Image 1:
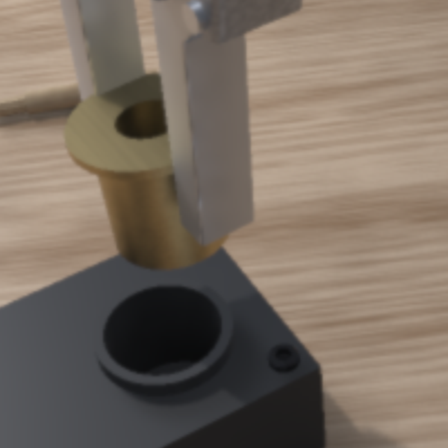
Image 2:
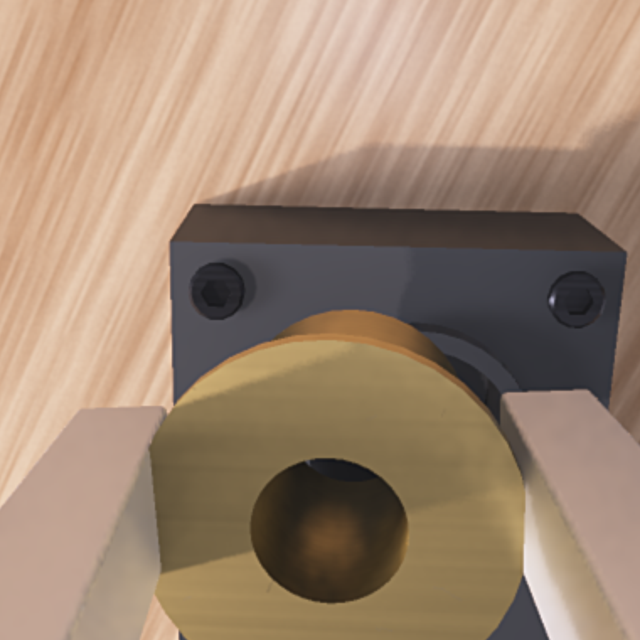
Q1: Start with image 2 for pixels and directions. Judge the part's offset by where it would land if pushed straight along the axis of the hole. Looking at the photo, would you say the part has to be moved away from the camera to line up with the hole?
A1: Yes

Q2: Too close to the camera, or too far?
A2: Too close.

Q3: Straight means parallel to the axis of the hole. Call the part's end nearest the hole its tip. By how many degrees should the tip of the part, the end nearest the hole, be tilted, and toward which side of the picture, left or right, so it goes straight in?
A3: 5° to the left

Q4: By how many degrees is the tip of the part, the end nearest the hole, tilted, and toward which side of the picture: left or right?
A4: 5° to the right

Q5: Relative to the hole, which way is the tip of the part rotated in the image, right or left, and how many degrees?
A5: Right, 5 degrees

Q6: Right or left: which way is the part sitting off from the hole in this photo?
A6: left

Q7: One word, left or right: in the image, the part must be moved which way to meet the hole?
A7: right

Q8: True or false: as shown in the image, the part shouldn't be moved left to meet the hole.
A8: True
